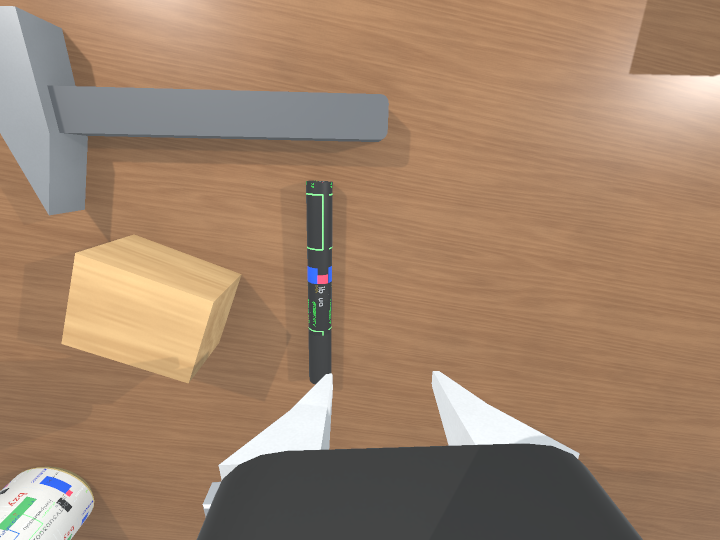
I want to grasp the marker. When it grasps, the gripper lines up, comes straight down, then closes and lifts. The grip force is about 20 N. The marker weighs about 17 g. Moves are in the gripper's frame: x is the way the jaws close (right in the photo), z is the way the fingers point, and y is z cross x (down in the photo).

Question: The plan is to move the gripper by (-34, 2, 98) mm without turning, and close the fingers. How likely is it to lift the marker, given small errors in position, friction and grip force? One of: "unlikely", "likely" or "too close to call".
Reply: likely

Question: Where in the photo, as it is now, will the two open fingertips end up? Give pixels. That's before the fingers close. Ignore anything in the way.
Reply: (290, 290) and (346, 289)

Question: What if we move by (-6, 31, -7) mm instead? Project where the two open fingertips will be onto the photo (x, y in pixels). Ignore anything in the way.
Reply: (318, 460) and (416, 457)

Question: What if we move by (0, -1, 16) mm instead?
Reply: (334, 354) and (422, 351)

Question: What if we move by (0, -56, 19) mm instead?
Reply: (329, 223) and (428, 221)
